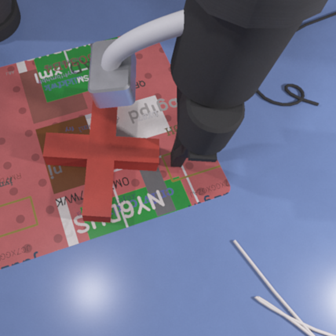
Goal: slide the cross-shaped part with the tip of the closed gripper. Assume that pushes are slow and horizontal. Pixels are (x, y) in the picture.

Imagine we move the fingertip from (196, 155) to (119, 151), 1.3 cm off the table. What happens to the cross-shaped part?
It slides along with almost no turn.
